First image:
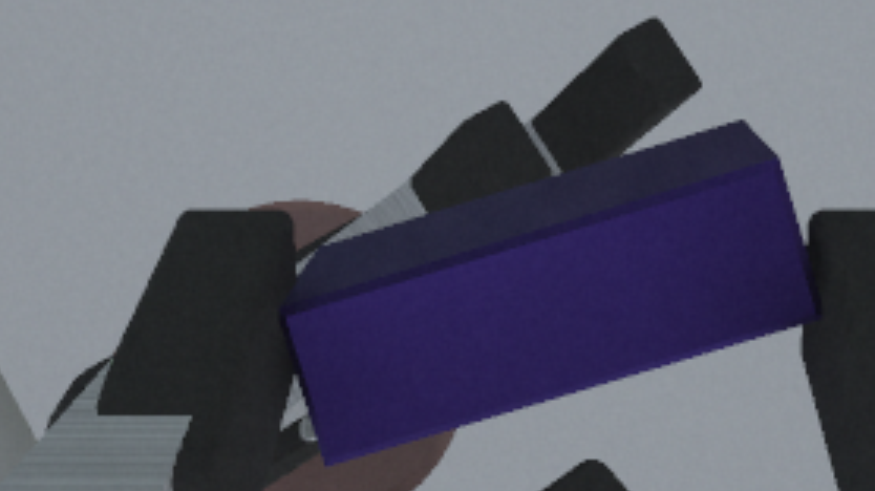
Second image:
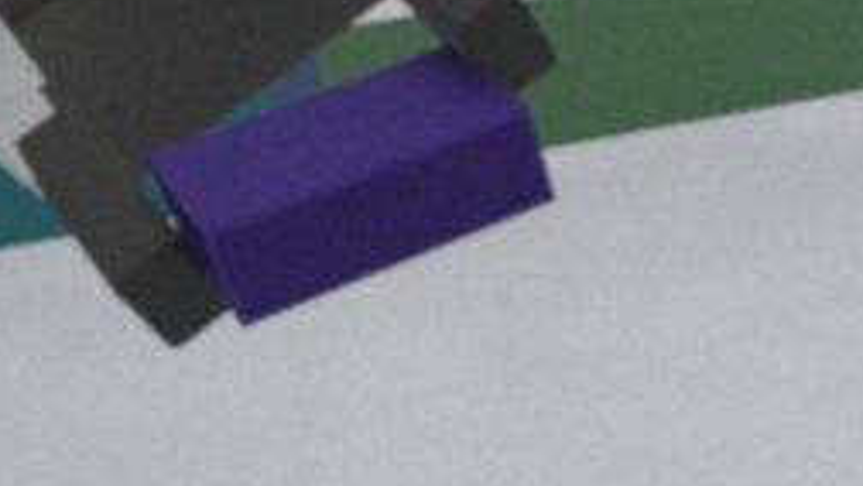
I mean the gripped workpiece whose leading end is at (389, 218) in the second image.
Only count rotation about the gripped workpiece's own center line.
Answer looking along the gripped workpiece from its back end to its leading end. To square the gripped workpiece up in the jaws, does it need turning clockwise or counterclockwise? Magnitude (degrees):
clockwise, 17°
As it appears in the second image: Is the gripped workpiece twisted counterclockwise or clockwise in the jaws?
clockwise
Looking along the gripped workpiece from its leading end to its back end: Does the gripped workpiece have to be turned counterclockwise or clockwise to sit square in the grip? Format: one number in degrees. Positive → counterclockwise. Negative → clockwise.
17
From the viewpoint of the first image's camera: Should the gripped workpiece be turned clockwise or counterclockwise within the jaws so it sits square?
clockwise
